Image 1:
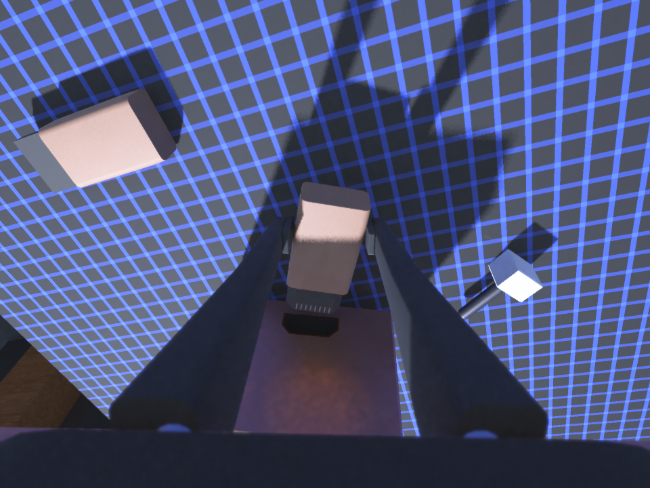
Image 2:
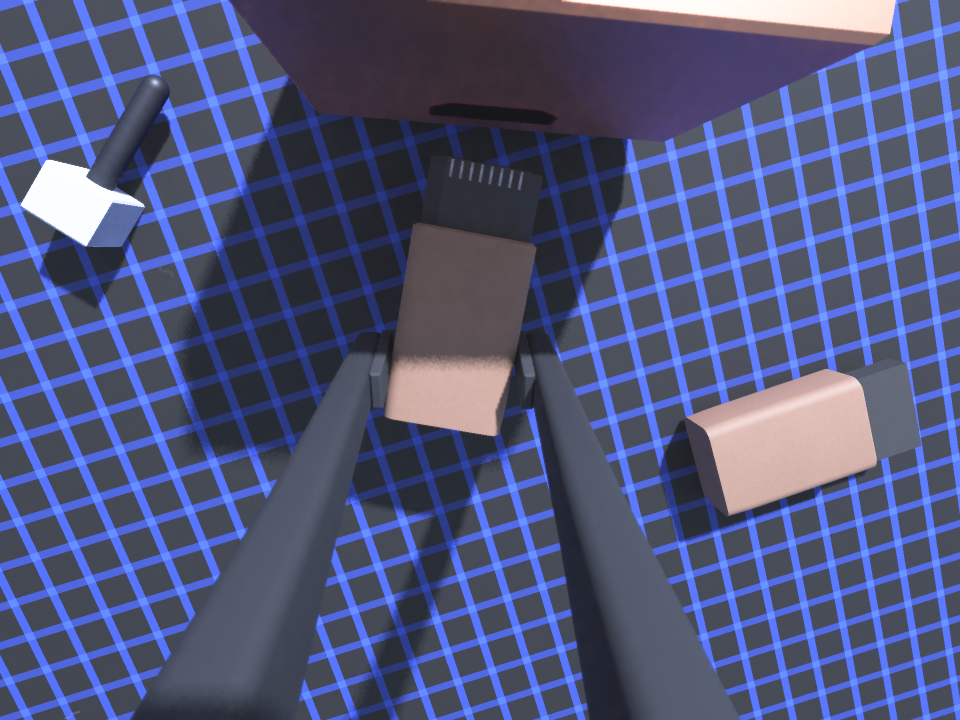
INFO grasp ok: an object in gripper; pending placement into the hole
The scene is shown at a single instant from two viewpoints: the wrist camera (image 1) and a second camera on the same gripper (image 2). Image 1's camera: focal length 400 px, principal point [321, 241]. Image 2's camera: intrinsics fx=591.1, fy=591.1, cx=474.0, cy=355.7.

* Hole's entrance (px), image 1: [310, 325]
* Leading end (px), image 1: [312, 303]
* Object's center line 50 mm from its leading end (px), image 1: [333, 209]
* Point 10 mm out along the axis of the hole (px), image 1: [311, 309]
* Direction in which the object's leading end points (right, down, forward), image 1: [-0.17, 0.80, 0.58]
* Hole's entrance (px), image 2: [493, 113]
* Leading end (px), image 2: [487, 166]
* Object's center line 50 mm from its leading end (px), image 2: [446, 393]
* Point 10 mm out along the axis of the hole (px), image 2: [490, 164]
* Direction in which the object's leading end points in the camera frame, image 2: [0.18, -0.97, -0.17]
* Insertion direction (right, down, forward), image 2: [0.06, -0.98, -0.17]
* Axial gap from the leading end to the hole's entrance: 10 mm
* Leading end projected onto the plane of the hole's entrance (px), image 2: [490, 117]
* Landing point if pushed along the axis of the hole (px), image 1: [311, 318]
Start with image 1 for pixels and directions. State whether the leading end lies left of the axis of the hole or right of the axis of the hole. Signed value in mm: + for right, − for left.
1
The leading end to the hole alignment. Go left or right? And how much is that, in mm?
Left, 1 mm
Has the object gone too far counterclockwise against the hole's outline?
Yes
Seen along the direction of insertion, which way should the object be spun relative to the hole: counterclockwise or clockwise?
It should be spun clockwise.
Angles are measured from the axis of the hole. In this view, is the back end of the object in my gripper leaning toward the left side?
No
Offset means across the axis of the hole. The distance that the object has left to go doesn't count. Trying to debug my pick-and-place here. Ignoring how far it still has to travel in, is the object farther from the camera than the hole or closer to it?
Farther
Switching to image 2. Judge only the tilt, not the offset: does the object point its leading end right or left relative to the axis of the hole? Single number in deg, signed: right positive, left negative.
7
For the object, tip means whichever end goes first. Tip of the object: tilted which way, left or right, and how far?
7° to the right
